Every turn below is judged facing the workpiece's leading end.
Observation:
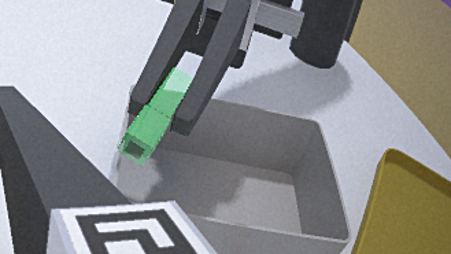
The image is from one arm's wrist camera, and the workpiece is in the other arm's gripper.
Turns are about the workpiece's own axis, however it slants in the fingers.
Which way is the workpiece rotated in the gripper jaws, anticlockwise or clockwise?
clockwise

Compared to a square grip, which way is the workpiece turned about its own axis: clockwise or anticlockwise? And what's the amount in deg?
11° clockwise
